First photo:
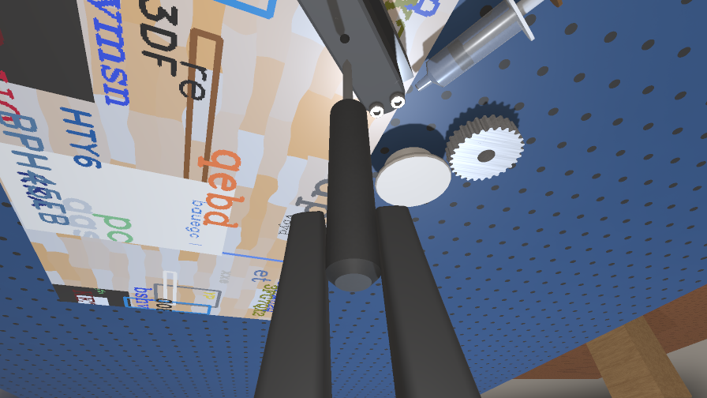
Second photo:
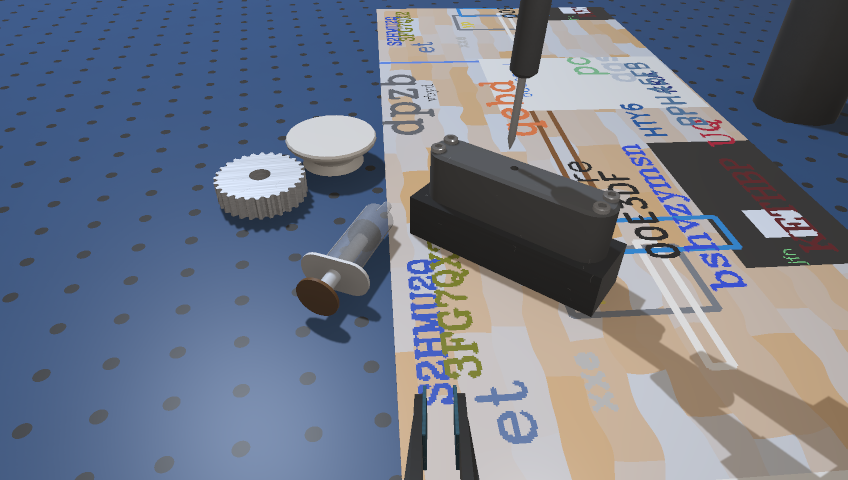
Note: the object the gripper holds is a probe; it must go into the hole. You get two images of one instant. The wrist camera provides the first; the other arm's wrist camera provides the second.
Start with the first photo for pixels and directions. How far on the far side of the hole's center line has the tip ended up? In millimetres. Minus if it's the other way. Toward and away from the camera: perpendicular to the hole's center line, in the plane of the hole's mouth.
5

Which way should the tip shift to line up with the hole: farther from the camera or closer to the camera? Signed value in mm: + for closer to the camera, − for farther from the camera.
5

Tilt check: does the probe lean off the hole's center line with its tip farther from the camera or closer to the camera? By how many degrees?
farther, 2.1°
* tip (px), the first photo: (346, 59)
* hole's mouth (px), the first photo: (344, 38)
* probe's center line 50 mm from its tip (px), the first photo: (349, 146)
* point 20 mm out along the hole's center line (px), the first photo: (347, 66)
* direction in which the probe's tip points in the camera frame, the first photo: [-0.01, -0.73, 0.68]
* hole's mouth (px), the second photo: (514, 168)
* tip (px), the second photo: (509, 149)
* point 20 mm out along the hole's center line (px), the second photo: (520, 125)
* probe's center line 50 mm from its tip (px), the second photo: (530, 30)
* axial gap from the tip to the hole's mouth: 7 mm
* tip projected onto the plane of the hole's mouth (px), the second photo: (507, 163)
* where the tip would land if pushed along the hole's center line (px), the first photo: (346, 50)

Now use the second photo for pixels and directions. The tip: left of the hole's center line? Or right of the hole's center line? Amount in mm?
left, 3 mm

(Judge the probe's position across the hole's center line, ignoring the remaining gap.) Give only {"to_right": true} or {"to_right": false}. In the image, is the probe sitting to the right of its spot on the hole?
{"to_right": false}
